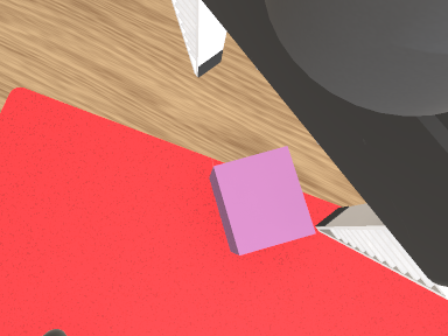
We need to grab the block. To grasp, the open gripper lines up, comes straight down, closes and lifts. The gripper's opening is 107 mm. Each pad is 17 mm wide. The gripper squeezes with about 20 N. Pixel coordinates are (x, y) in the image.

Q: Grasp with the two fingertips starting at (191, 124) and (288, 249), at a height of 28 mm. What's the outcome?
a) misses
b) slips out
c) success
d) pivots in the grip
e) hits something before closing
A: c
